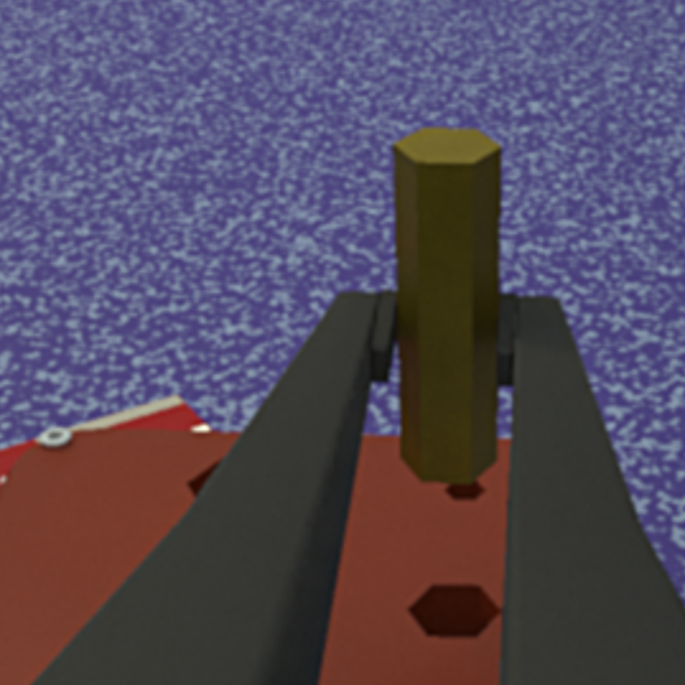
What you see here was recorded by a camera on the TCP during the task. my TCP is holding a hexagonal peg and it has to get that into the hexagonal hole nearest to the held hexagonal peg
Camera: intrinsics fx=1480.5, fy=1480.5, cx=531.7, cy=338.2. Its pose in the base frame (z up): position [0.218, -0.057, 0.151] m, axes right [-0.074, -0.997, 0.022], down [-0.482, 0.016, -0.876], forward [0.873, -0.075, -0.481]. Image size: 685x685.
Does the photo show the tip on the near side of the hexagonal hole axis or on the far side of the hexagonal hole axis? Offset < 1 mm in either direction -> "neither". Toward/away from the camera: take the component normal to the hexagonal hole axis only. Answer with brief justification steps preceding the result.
Tip at (449, 459), hexagonal hole at (454, 610)
Gap along the axis ≈ 22.9 mm
Pushed straight in, it lands at (449, 597)
Its miss has a component of 13.4 px to the far side
Scale that way ≈ 4.61 px/mm
Offset = 13.4 / 4.61 = 2.9 mm
Answer: far side
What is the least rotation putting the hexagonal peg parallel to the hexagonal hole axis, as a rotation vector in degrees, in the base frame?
[0, 0, 0]
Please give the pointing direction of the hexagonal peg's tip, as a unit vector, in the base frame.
[0.00, 0.00, -1.00]
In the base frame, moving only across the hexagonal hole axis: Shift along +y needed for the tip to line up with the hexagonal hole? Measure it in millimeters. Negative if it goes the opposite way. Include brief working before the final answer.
Move right ≈ 0.6 mm, along [-0.02, -1.00, 0.00]
Move to the far side ≈ -2.9 mm, along [1.00, -0.02, 0.00]
y: 0.6 × -1.0 + -2.9 × -0.02 = -0.5 mm
Answer: -0.5
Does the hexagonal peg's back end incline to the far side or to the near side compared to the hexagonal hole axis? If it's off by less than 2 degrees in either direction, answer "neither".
neither
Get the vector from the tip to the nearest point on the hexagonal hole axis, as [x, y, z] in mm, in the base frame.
[-2.9, -0.5, 0.0]
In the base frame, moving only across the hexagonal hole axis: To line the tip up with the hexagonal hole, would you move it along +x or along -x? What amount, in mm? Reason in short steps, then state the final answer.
Move right ≈ 0.6 mm, along [-0.02, -1.00, 0.00]
Move to the far side ≈ -2.9 mm, along [1.00, -0.02, 0.00]
x: 0.6 × -0.02 + -2.9 × 1.0 = -2.9 mm
Answer: 2.9 mm -x
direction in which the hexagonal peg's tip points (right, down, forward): [-0.02, 0.88, 0.48]
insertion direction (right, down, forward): [-0.02, 0.88, 0.48]
